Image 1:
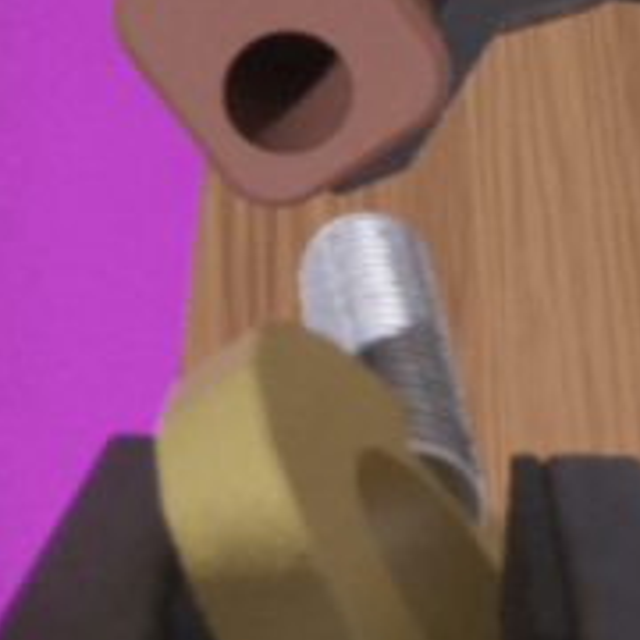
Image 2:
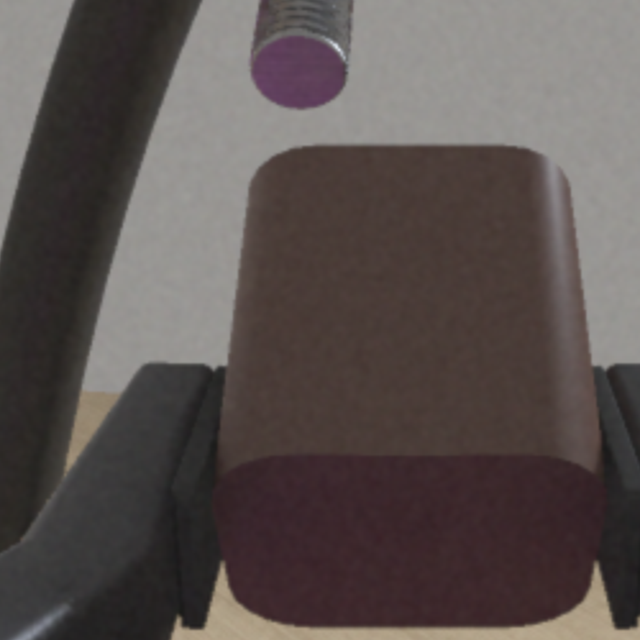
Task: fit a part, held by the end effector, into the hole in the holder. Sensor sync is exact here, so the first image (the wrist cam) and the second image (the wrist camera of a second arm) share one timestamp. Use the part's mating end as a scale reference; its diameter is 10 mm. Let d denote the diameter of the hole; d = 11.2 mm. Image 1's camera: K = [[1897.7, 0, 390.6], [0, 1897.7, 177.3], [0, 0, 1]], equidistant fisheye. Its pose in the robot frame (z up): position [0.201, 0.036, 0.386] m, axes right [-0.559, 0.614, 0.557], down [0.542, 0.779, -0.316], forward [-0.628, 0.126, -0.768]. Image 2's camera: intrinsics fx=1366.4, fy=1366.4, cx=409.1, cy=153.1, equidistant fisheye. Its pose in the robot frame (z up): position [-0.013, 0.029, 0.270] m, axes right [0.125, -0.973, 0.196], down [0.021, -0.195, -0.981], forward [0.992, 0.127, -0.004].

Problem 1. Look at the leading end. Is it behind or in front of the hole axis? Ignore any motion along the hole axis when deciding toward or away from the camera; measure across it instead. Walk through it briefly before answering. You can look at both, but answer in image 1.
Image 1: leading end at [364, 270], hole at [287, 93]
Image 2: leading end at [298, 73], hole at [369, 251]
Let g be the gap along the axis, d the offset away from image 1's camera, and s the offset to the right in image 1
s ≈ 4.0 mm
In image 1 it looks 13.6 mm out along the axis: 0.33 g + 0.94 d - 0.04 s = 13.6
In image 2 it looks 17.1 mm out along the axis: 0.71 g - 0.35 d + 0.61 s = 17.1
Solving: g = 23.8 mm, d = 6.3 mm
So: behind

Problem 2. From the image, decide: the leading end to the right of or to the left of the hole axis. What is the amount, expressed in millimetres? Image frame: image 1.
4.0 mm right
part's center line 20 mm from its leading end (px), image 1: [385, 398]
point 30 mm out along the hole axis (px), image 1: [303, 234]
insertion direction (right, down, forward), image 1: [-0.09, -0.37, 0.93]
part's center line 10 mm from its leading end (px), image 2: [305, 14]
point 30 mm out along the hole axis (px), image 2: [376, 40]
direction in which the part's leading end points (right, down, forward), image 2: [0.00, 0.65, -0.76]
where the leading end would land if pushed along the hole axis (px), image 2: [281, 245]
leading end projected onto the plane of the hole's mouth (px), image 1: [344, 155]
